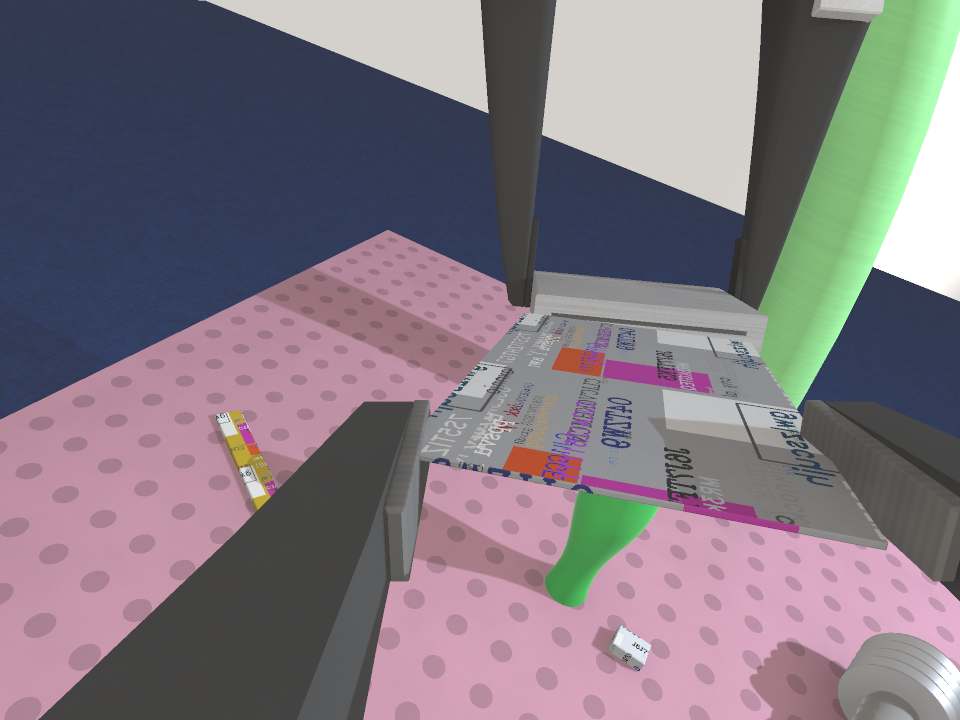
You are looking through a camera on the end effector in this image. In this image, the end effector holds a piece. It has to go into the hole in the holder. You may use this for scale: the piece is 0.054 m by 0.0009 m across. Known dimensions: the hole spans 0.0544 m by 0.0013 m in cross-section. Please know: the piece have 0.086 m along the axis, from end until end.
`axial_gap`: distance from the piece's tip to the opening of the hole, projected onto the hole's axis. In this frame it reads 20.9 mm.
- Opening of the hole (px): (648, 324)
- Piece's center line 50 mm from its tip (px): (629, 394)
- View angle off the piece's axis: 13 degrees
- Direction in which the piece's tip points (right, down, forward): [0.25, -0.26, 0.93]
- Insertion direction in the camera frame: [0.05, -0.29, 0.95]
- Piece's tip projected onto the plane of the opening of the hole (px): (619, 309)
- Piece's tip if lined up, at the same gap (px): (666, 345)
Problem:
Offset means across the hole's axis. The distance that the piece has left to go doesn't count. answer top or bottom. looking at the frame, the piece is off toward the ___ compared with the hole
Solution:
top
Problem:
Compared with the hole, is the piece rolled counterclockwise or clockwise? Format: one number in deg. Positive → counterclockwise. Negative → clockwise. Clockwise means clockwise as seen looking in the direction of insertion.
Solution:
0
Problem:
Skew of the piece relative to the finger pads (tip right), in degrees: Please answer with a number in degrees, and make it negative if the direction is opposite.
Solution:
14
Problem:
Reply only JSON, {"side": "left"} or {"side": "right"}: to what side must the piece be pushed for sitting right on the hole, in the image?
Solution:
{"side": "right"}
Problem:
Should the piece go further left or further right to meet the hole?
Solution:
right
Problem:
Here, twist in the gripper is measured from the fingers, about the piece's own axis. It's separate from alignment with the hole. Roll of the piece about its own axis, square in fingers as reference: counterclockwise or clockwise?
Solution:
Clockwise
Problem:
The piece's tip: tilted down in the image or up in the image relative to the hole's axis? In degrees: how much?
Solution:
Down, 1 degree
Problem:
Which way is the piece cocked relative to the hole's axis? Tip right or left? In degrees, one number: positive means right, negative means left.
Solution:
11
